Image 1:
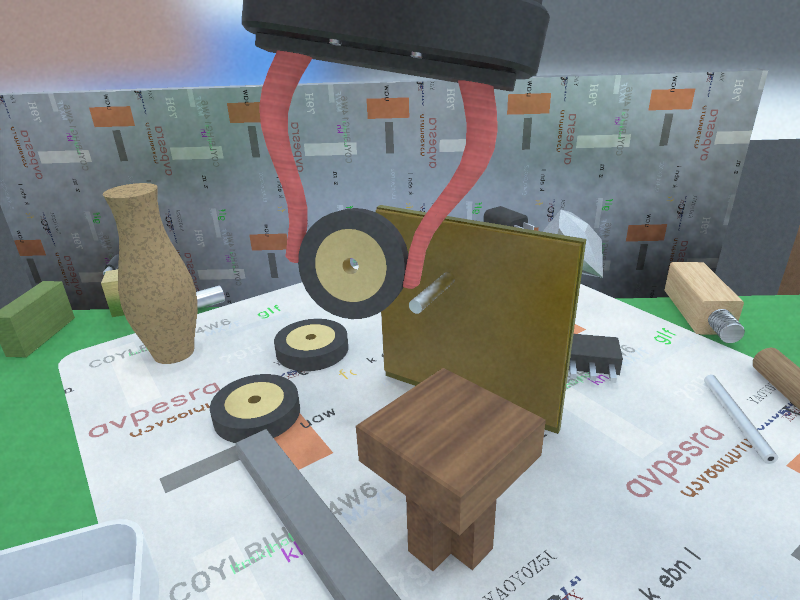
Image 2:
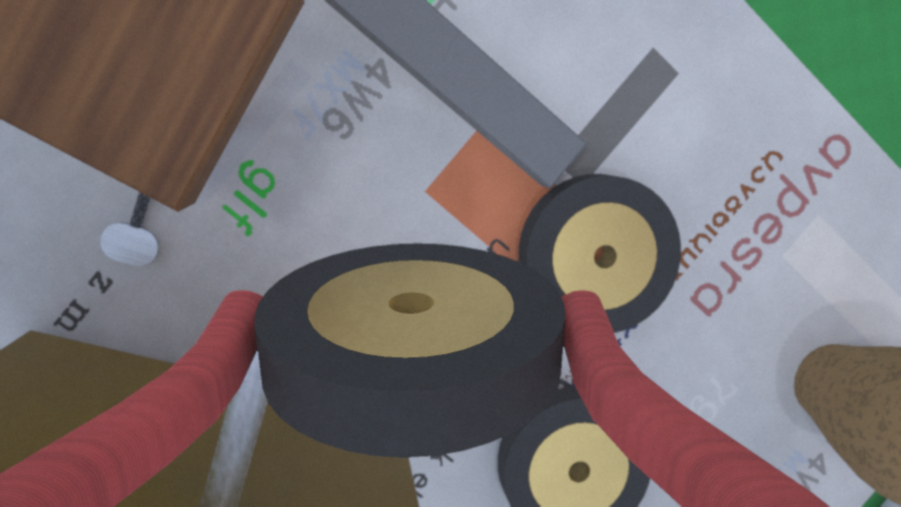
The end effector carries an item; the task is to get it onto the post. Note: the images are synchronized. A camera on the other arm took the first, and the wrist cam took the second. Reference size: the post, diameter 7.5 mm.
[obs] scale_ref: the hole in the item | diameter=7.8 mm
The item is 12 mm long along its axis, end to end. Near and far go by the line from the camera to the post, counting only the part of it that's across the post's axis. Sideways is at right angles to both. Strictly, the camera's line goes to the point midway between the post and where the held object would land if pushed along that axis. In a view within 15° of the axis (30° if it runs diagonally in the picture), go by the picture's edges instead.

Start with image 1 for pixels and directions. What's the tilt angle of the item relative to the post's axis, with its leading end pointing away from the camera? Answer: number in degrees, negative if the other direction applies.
23.5
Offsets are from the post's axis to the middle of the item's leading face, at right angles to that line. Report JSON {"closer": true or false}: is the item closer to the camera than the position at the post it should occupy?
{"closer": false}
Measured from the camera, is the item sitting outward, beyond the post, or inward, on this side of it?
Outward
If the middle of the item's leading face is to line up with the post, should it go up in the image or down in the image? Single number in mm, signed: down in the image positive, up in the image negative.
35
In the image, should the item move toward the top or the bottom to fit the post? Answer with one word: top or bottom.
bottom
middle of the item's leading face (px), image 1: [357, 261]
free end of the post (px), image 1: [415, 306]
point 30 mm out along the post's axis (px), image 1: [382, 334]
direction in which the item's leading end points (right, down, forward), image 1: [0.21, -0.24, 0.95]
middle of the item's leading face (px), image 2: [412, 363]
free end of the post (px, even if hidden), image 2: [264, 344]
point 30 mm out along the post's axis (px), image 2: [303, 202]
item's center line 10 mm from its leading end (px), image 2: [411, 313]
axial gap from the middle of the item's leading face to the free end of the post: 10 mm
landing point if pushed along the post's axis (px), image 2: [396, 417]
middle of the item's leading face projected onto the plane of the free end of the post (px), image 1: [369, 253]
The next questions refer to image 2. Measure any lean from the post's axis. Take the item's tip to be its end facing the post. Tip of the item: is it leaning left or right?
Right.
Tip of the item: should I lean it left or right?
Left.
